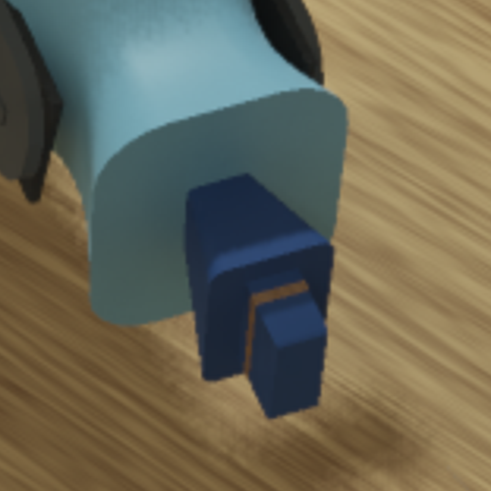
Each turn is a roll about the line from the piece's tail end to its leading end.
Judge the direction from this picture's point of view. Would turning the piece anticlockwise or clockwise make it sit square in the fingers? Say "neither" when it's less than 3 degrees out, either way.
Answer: Clockwise
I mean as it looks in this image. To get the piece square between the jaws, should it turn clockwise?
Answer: Yes
